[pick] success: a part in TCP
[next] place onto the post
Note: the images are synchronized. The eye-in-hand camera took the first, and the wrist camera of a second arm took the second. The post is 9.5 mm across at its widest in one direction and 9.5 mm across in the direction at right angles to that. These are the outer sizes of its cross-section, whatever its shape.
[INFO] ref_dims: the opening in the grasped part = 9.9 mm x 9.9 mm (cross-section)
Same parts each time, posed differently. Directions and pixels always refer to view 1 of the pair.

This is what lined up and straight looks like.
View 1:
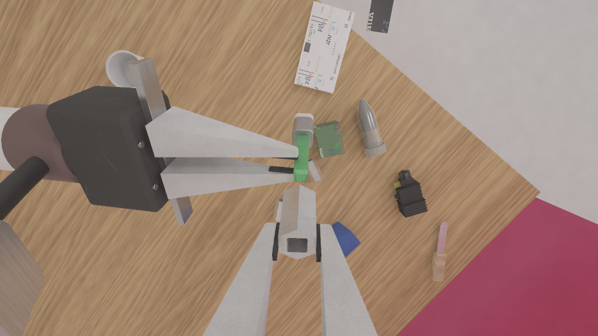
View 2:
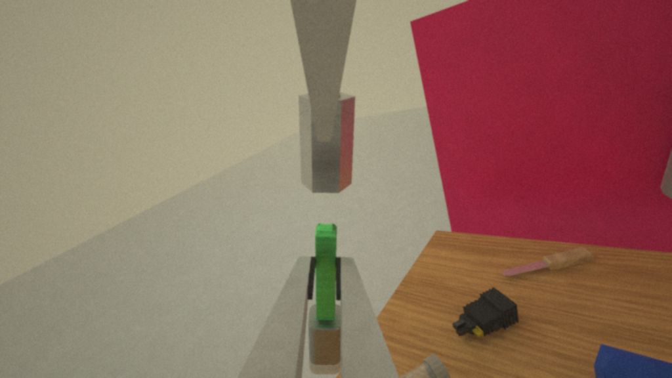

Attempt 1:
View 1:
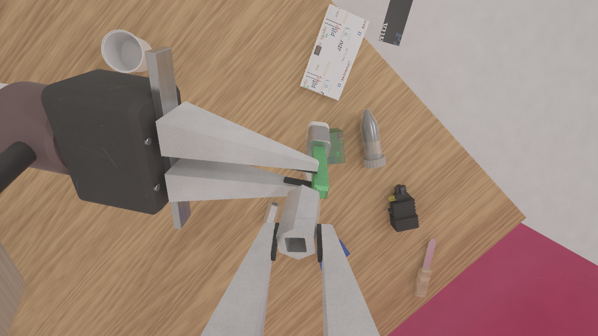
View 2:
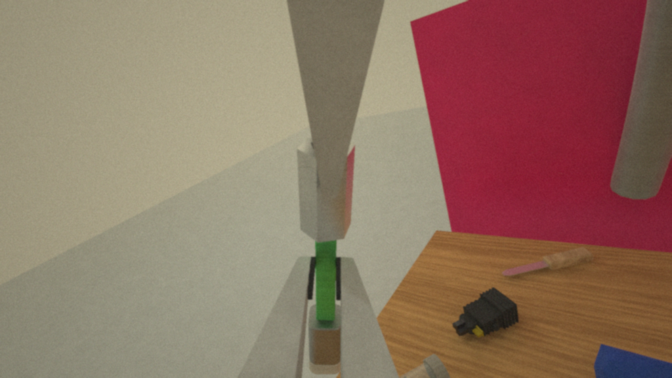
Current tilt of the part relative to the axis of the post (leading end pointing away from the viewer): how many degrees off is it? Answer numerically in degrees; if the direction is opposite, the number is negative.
1
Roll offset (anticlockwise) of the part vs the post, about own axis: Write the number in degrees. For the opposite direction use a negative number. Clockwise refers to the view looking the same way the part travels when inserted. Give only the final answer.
14
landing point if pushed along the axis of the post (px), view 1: [304, 192]
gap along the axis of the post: 6 mm

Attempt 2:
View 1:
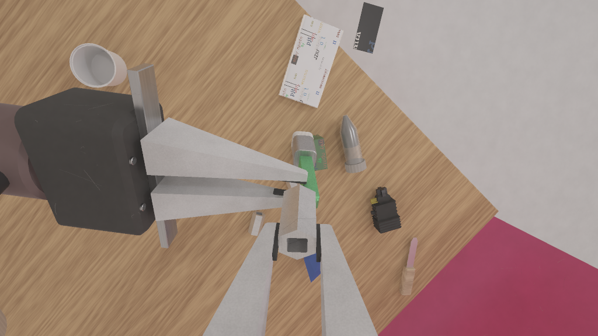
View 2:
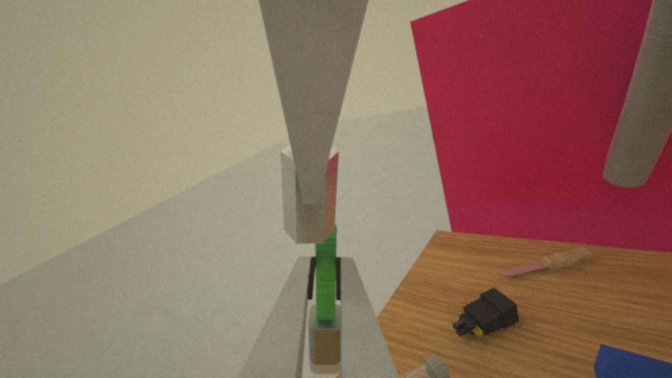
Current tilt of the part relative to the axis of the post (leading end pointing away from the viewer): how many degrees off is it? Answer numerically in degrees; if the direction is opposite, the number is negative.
-1
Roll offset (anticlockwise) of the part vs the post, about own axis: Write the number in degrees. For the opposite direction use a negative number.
6
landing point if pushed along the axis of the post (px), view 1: [299, 194]
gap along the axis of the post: 4 mm

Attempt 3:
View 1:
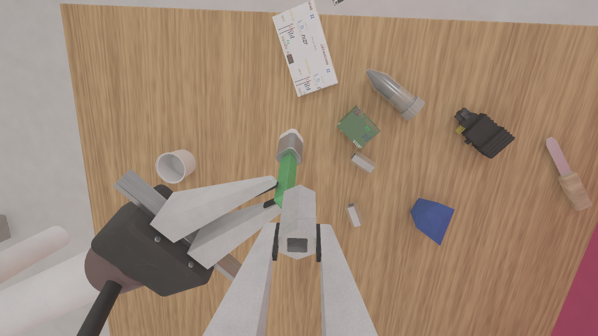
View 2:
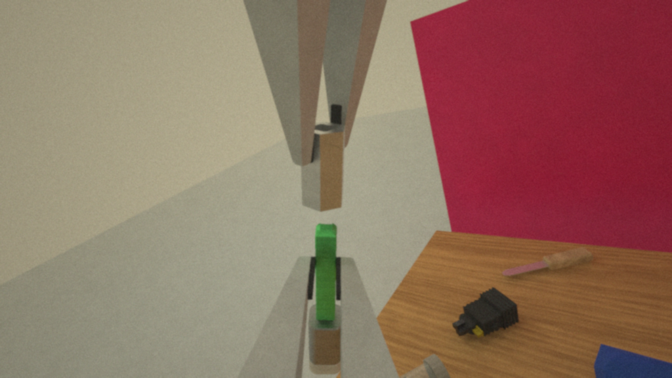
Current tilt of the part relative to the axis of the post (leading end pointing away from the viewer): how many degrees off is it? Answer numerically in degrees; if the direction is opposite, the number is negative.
0
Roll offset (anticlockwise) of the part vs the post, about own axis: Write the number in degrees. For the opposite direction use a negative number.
-34
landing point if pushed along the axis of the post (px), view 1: [299, 192]
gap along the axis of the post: 6 mm
